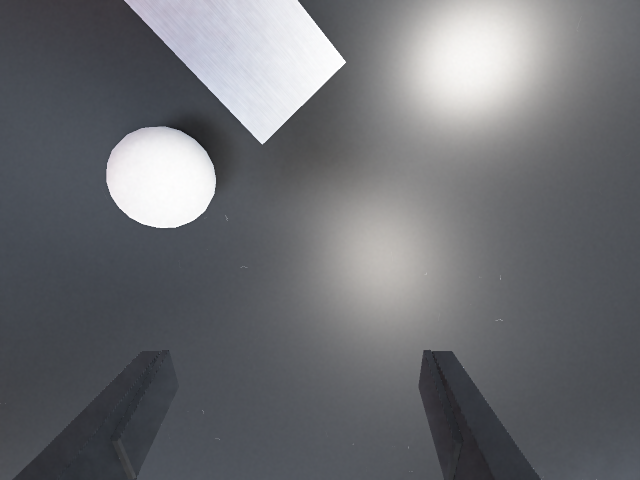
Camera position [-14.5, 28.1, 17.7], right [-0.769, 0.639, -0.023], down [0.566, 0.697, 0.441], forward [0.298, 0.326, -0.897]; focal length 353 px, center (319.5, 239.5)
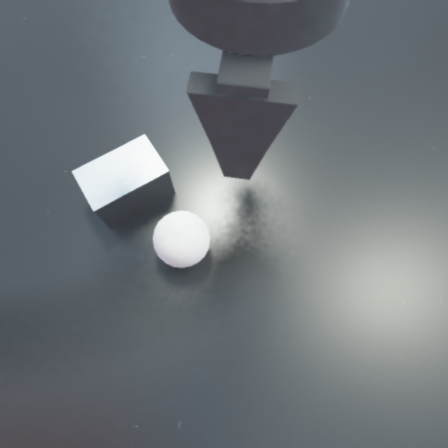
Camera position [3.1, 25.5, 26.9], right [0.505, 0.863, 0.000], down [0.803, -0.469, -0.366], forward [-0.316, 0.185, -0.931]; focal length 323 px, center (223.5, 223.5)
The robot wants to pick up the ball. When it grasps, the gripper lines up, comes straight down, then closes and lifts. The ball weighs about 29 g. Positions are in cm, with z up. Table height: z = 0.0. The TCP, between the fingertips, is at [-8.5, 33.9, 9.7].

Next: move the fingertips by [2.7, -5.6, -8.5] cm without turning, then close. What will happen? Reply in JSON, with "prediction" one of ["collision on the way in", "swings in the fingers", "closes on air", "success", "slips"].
{"prediction": "success"}

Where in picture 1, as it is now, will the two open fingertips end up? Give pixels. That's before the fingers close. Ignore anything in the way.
[121, 197] and [272, 195]

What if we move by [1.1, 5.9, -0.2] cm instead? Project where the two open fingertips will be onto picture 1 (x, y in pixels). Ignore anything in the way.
[278, 466] and [479, 468]

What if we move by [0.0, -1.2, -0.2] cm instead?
[147, 339] and [396, 339]

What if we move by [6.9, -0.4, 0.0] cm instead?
[45, 448] and [250, 449]

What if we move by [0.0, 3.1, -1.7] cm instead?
[254, 382] and [455, 382]
